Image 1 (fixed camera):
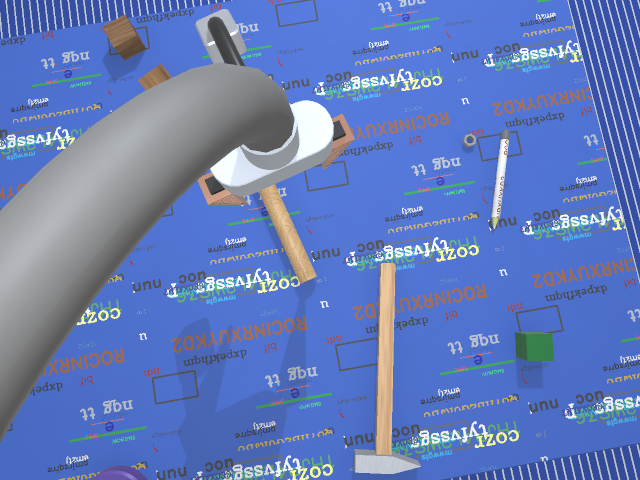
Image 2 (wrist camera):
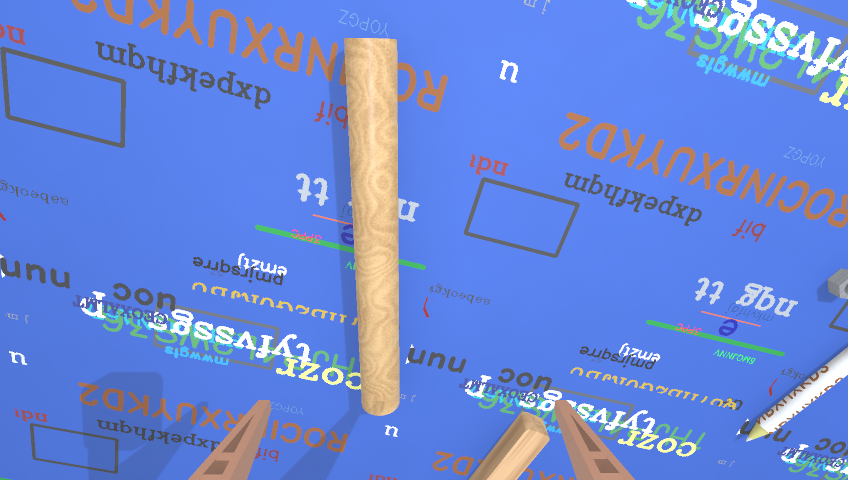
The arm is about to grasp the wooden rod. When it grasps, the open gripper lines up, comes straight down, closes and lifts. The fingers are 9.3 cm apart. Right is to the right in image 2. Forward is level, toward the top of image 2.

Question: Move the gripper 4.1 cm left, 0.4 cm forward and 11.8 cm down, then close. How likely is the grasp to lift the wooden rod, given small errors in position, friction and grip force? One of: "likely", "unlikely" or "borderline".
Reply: likely
